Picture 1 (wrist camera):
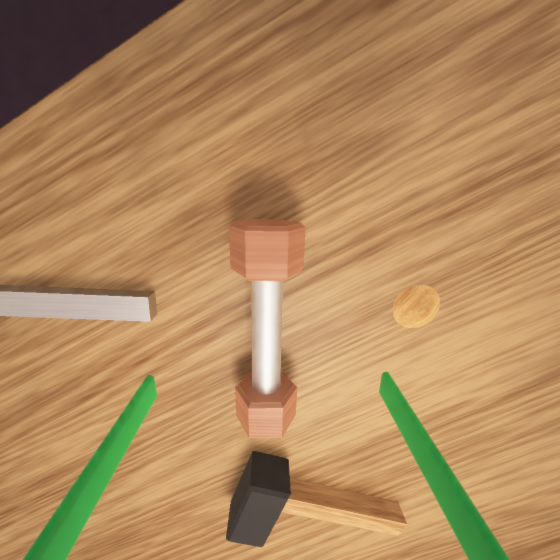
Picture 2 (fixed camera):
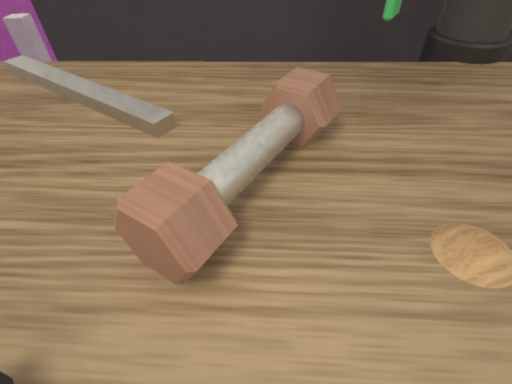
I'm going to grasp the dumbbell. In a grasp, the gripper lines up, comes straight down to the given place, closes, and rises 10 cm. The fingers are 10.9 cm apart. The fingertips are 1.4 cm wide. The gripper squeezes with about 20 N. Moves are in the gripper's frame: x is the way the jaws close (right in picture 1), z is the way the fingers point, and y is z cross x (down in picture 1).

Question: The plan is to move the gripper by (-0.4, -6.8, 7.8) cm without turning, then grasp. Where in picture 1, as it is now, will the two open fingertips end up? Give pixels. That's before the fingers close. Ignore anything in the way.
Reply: (183, 222) and (342, 223)

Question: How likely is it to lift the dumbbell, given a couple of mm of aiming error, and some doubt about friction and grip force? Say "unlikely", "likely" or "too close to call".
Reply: unlikely
